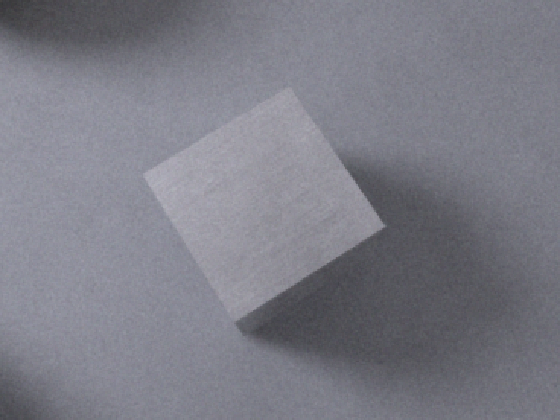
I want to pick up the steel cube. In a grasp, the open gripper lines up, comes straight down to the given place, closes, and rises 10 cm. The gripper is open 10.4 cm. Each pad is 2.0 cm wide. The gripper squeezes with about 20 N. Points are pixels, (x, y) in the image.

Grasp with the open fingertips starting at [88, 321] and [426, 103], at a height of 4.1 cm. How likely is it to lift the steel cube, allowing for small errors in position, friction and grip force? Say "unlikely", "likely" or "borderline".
likely
